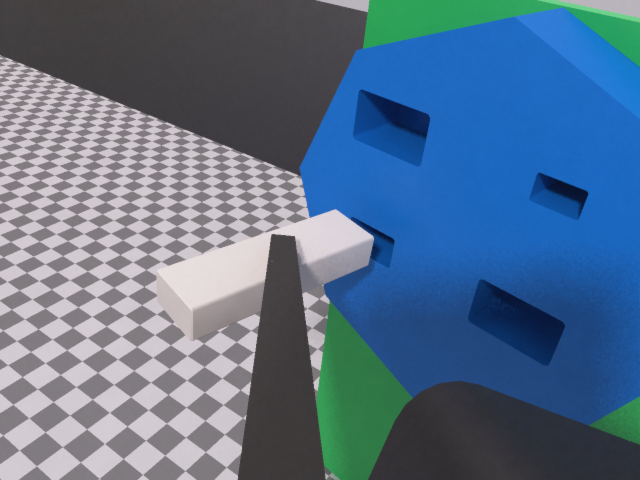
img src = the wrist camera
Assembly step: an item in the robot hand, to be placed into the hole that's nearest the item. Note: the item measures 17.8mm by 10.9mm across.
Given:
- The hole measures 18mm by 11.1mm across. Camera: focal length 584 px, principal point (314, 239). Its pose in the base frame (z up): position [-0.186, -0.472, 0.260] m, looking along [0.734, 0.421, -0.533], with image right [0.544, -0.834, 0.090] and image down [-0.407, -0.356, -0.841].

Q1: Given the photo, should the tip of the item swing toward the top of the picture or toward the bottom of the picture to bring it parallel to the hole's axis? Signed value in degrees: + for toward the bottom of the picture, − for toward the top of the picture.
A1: -5

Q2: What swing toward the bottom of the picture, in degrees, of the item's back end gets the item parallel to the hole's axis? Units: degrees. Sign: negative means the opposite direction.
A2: 5
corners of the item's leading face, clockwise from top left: (335, 207), (375, 236), (368, 266), (330, 236)
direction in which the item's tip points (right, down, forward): [0.76, -0.28, 0.58]
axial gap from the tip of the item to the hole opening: 9.5 mm
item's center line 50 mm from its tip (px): (209, 291)

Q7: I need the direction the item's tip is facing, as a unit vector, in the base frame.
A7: [0.96, -0.29, 0.00]
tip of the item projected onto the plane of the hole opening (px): (371, 226)

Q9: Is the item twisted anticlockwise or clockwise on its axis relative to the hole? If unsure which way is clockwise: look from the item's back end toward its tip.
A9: clockwise
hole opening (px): (370, 242)

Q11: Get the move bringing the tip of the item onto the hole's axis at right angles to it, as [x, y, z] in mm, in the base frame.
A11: [-0.1, -0.4, -5.5]

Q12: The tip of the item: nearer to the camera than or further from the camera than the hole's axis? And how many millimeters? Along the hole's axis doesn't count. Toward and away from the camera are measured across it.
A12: nearer, 3.8 mm
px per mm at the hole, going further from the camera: 2.2
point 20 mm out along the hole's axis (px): (327, 264)

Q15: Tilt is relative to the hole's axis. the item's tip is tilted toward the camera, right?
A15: yes

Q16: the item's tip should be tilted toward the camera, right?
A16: no
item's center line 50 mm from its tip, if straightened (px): (222, 302)
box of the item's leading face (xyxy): [330, 207, 375, 266]
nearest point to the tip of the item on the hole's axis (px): (350, 252)

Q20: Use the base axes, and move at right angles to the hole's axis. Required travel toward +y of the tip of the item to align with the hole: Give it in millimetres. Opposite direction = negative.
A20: -0.4
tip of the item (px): (351, 236)

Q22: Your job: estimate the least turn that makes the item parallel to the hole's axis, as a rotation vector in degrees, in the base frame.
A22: [0, 0, 6]
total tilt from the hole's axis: 6°
